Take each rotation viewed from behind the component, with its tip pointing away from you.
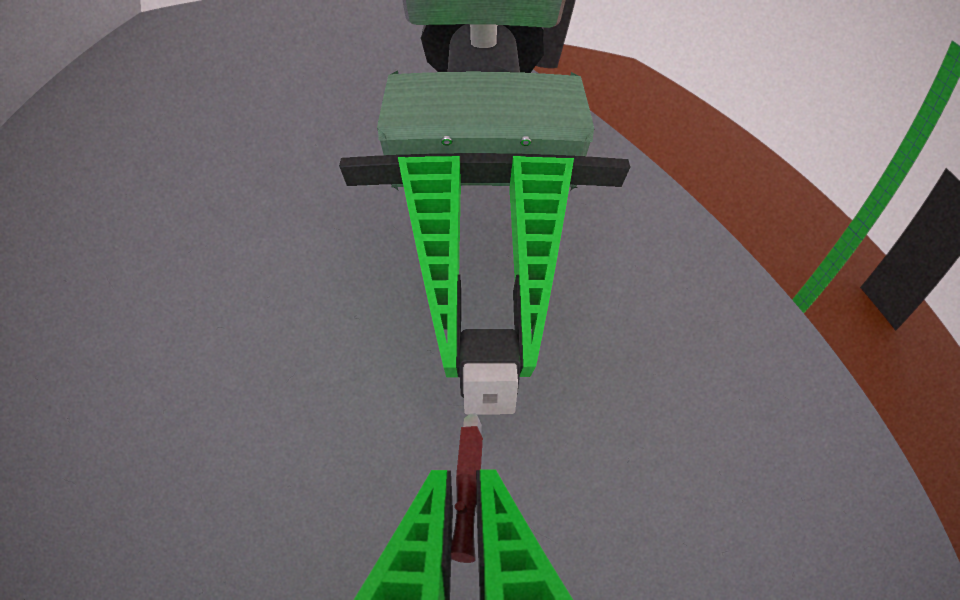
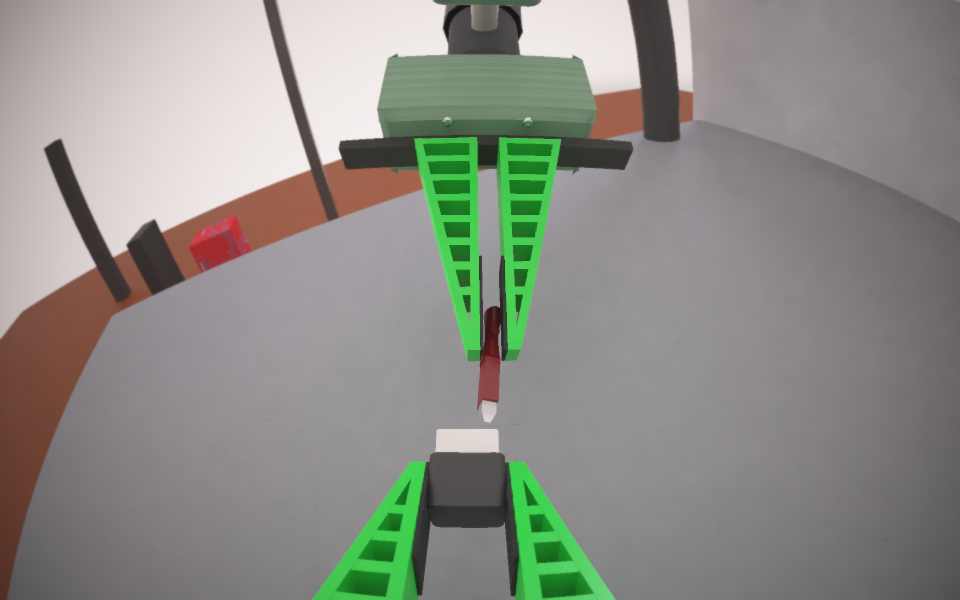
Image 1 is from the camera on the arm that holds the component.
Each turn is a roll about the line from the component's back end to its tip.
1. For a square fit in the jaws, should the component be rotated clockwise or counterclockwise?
clockwise
